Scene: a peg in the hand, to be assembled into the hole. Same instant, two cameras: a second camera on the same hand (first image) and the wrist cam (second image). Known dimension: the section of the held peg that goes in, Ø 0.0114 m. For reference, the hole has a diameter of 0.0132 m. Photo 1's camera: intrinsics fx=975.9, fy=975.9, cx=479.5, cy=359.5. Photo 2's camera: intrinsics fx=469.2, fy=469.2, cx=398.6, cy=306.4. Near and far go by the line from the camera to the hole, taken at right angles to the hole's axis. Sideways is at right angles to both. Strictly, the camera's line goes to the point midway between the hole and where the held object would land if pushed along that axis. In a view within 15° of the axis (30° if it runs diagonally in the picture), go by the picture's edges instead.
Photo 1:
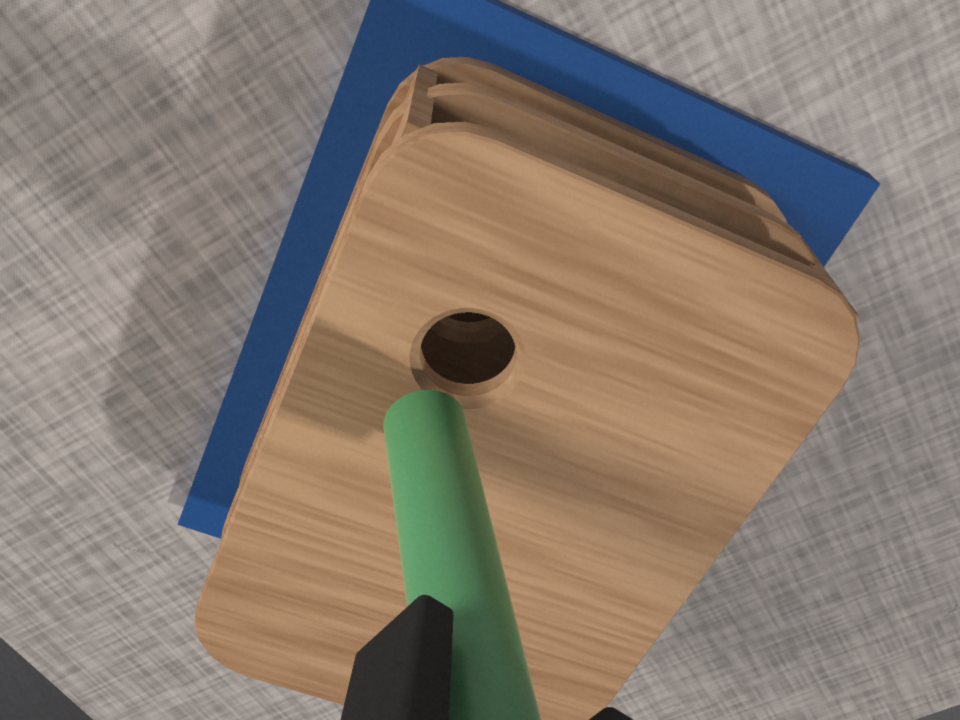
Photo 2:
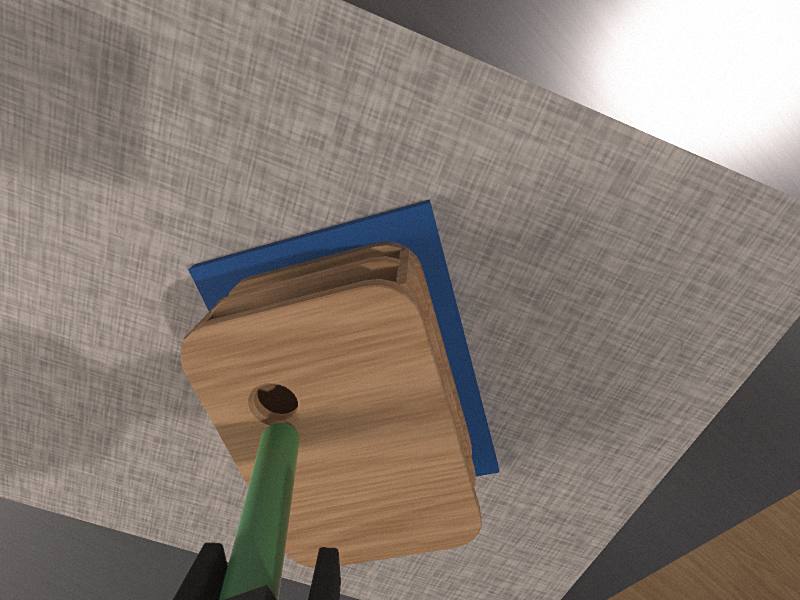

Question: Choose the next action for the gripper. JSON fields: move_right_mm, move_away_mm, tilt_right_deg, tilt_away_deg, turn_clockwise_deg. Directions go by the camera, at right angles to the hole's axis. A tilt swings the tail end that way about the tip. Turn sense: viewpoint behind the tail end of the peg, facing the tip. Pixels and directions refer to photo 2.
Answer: {"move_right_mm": -5.4, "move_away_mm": -9.5, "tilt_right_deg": -7, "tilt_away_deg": 7, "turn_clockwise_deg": 0}
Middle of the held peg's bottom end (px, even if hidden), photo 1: (423, 418)
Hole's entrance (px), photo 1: (467, 359)
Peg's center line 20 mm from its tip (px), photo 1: (442, 515)
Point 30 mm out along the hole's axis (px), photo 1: (465, 498)
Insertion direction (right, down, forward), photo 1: [0.00, -0.50, 0.86]
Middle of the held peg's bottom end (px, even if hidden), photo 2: (281, 436)
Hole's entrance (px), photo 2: (274, 405)
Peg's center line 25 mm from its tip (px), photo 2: (269, 497)
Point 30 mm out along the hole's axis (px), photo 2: (238, 482)
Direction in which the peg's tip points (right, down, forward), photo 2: [-0.11, -0.36, 0.93]
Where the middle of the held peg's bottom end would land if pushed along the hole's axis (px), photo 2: (281, 434)
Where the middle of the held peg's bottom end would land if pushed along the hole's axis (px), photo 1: (423, 415)
